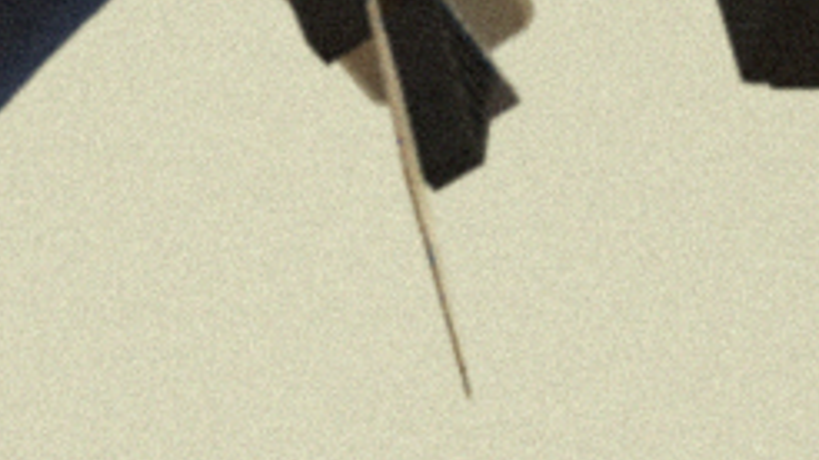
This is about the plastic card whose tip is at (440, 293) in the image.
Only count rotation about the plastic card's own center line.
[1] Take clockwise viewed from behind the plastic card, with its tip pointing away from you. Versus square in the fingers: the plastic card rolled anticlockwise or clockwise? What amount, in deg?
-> 20° anticlockwise
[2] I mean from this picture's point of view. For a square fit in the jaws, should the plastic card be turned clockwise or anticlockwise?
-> anticlockwise
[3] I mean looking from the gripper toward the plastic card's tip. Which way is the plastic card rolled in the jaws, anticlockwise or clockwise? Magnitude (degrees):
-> 20° anticlockwise
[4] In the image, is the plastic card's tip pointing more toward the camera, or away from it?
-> toward
